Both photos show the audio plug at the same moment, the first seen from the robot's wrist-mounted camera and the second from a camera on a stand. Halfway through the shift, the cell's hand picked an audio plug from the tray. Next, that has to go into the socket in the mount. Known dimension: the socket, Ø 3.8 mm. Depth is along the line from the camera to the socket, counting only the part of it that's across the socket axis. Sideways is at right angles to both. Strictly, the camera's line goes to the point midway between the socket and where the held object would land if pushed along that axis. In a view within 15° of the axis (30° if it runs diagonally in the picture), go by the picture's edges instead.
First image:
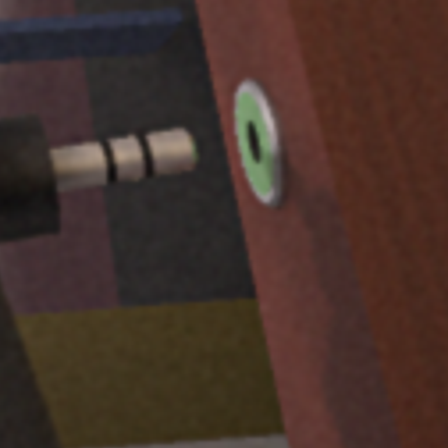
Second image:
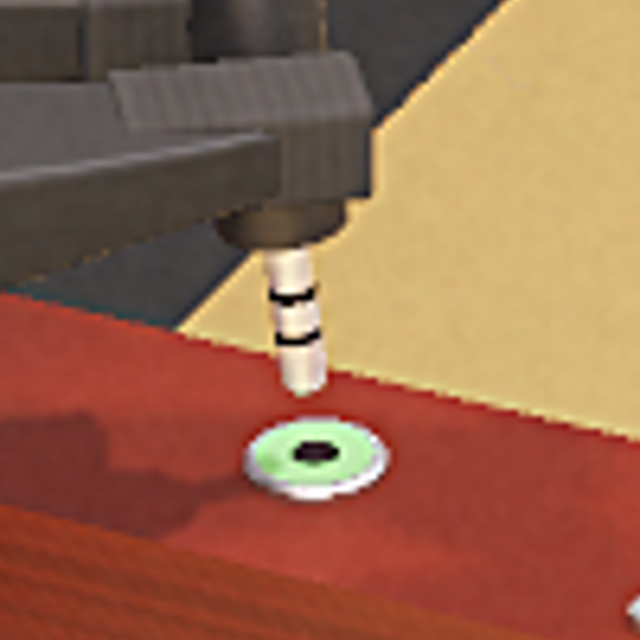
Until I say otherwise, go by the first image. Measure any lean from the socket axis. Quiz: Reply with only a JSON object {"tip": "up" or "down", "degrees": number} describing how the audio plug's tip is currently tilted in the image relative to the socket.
{"tip": "up", "degrees": 5}
